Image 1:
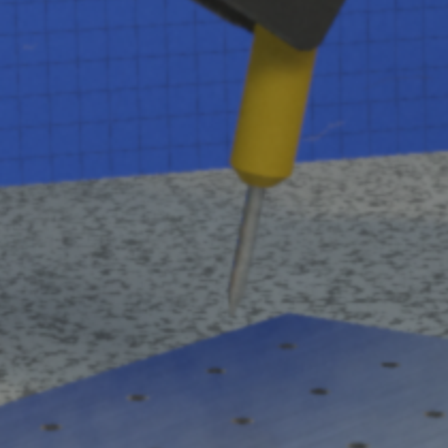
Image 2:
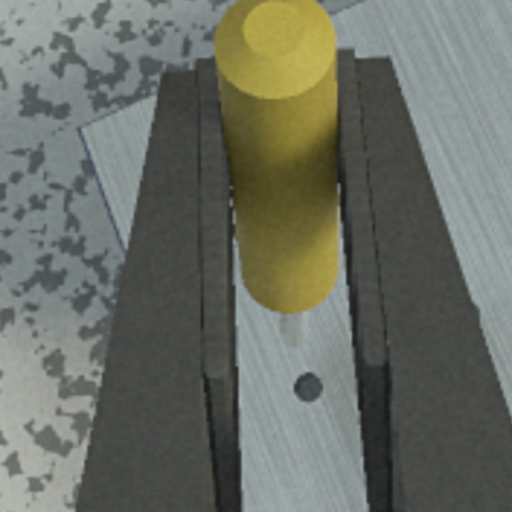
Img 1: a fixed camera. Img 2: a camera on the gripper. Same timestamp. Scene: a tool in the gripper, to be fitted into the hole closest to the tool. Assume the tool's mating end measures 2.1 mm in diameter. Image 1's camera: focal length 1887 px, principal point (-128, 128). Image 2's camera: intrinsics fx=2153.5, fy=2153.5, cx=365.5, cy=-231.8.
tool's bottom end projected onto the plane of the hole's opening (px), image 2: (307, 359)
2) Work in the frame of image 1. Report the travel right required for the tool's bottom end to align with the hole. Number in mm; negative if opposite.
-2
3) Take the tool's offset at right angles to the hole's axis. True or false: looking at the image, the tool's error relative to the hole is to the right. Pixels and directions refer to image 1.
True
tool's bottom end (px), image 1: (231, 316)
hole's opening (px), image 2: (308, 387)
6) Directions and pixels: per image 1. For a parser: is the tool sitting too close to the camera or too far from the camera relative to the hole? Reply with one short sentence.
It is too far from the camera.
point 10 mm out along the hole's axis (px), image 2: (288, 368)
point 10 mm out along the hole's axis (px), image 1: (213, 289)
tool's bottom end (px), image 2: (295, 346)
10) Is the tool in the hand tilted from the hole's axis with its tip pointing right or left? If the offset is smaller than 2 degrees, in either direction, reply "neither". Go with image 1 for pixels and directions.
left
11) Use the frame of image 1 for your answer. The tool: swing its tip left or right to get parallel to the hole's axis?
right
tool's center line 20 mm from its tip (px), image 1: (262, 156)
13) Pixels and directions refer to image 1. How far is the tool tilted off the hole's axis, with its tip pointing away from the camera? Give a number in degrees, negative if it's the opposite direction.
2
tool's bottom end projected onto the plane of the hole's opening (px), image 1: (232, 368)
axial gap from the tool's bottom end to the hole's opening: 6 mm
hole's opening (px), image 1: (215, 371)
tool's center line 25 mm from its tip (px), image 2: (287, 234)
